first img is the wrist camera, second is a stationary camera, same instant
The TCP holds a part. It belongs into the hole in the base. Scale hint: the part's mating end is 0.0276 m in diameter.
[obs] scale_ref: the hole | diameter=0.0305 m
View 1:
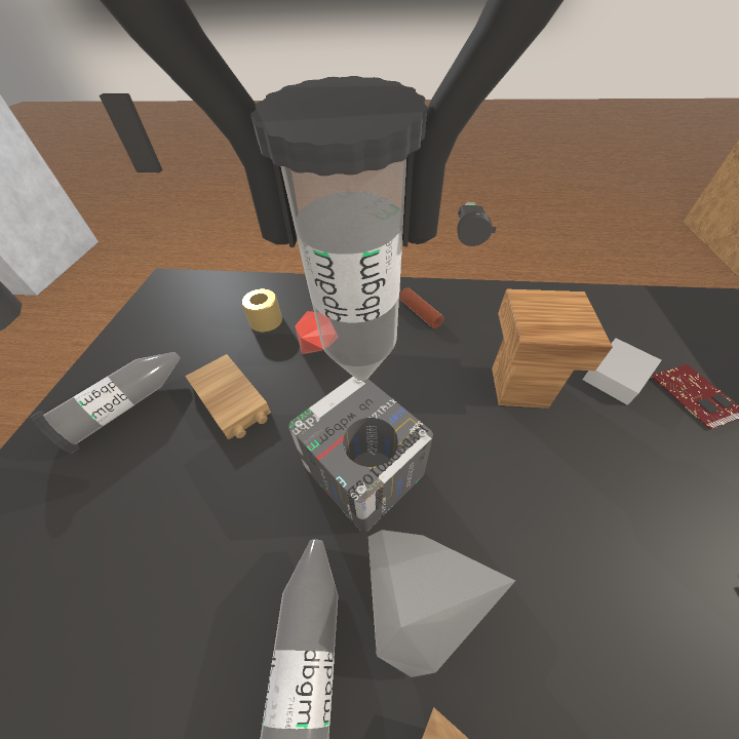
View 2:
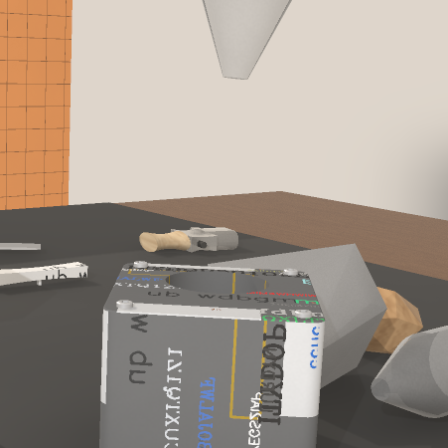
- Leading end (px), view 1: [361, 373]
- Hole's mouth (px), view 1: [370, 441]
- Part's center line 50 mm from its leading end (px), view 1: [354, 281]
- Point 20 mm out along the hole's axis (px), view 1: [369, 421]
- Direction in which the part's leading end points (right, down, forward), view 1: [0.03, 0.57, 0.82]
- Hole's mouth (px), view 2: [217, 281]
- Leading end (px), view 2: [235, 78]
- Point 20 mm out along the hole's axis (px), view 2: [220, 214]
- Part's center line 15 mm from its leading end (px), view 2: [242, 23]
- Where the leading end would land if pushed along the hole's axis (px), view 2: [224, 283]
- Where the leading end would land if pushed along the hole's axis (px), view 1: [366, 442]
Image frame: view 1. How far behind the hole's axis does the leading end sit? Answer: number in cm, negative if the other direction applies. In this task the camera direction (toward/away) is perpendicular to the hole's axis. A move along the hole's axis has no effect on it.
-0.05
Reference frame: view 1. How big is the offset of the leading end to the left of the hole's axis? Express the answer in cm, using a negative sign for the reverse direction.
+0.24
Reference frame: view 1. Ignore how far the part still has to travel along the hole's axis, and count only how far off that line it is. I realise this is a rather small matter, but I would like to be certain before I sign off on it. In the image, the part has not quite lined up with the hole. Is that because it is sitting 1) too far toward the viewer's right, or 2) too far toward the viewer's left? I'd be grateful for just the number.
2
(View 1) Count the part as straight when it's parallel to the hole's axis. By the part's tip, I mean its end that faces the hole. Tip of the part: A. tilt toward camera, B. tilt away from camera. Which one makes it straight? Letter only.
A
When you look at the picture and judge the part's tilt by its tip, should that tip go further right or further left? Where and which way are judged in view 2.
The tip should go further right.
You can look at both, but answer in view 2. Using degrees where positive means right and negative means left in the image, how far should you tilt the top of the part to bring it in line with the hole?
-4°
